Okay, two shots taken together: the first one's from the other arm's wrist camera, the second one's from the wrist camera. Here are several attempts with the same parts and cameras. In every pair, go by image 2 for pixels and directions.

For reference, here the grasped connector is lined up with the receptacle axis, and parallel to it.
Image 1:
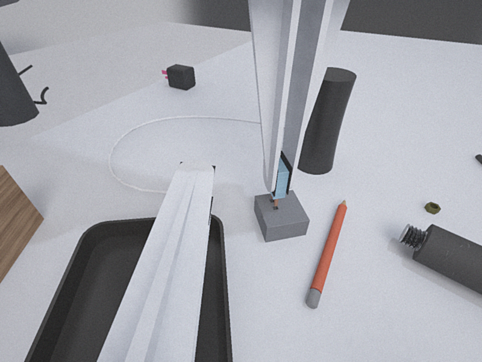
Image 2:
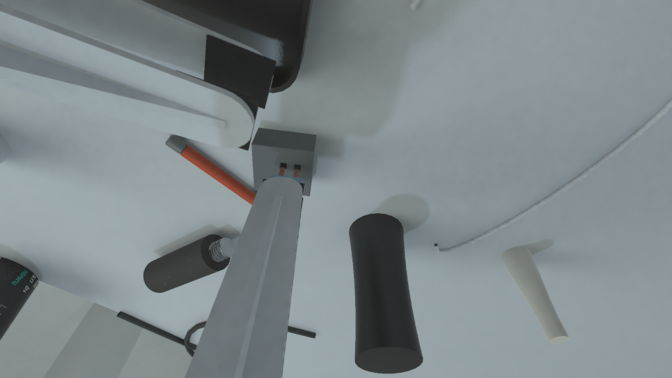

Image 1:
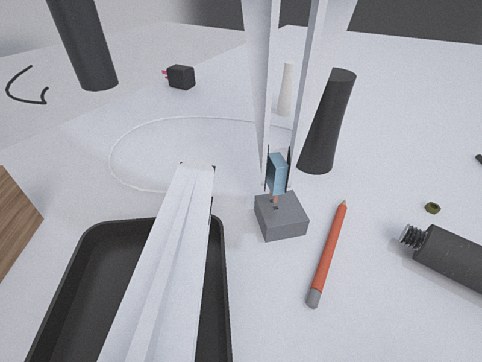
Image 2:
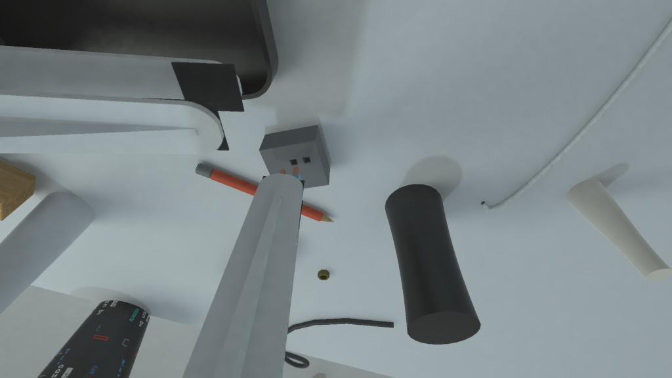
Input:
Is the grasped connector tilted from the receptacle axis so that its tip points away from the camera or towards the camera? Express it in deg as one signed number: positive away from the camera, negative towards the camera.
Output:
0
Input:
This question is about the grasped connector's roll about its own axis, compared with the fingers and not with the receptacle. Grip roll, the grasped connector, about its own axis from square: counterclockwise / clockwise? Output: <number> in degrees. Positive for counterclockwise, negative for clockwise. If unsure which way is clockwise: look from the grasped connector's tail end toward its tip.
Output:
21
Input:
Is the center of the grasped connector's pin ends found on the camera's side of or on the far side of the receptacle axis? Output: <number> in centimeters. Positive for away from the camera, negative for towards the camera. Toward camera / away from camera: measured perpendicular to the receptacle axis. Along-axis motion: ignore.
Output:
-0.07
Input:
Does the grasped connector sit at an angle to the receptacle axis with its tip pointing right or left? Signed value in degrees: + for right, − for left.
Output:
0
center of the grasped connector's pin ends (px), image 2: [289, 169]
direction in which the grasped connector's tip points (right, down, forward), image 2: [0.03, -0.65, 0.76]

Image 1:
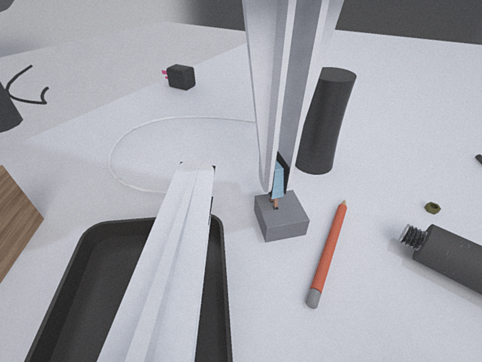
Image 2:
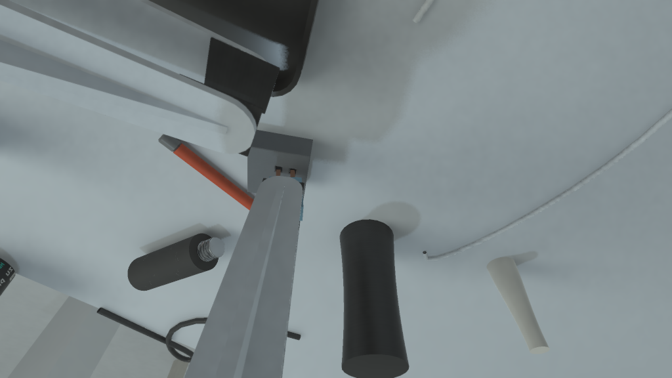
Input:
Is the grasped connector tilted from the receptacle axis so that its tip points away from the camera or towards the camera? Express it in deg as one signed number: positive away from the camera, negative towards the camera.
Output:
5
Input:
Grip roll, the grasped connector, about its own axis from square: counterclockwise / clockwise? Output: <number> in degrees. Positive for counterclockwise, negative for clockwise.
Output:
0
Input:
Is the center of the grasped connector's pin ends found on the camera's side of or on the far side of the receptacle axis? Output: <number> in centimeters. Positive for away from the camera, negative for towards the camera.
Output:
-0.01
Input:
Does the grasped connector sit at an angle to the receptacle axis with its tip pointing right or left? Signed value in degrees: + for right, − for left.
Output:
-8
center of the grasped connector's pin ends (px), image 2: [285, 171]
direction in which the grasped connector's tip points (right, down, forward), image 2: [-0.12, -0.61, 0.78]

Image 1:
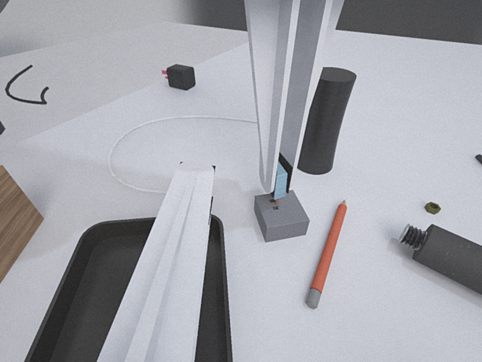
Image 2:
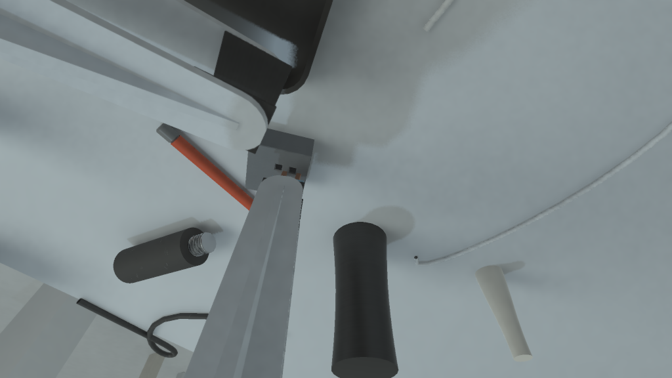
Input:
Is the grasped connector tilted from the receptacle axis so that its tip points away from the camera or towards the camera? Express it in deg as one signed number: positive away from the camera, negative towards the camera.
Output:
5
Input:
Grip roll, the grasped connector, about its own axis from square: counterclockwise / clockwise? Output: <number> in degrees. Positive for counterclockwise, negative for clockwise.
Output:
0
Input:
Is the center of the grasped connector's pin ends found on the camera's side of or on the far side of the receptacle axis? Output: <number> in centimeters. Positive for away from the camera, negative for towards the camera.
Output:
0.18
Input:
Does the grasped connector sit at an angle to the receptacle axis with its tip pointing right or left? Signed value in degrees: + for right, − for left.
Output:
5
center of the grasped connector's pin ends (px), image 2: [291, 173]
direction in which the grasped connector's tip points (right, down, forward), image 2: [0.09, -0.56, 0.82]

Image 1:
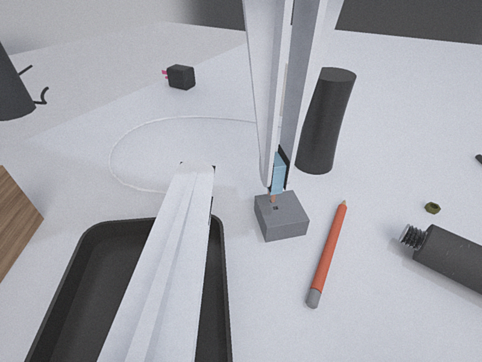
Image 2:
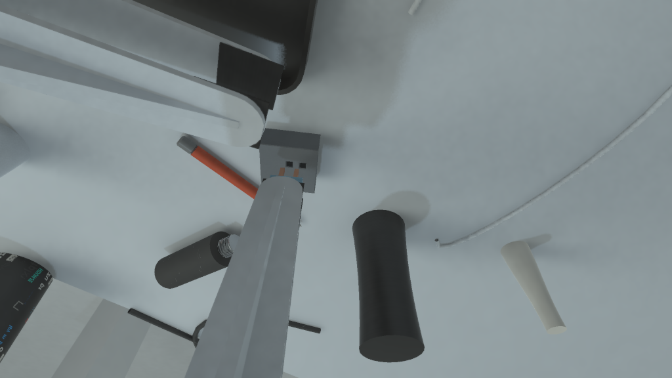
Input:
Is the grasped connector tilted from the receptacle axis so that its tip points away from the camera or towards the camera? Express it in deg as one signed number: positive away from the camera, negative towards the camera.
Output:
0
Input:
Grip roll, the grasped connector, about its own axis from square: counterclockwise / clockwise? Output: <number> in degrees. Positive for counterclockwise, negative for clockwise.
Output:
2
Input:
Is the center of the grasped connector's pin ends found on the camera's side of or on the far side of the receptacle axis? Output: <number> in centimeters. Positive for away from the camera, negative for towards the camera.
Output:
-0.35
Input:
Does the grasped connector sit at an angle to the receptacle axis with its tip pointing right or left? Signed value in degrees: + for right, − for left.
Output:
0
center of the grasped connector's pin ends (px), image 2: [289, 169]
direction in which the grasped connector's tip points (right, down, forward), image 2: [0.03, -0.65, 0.76]
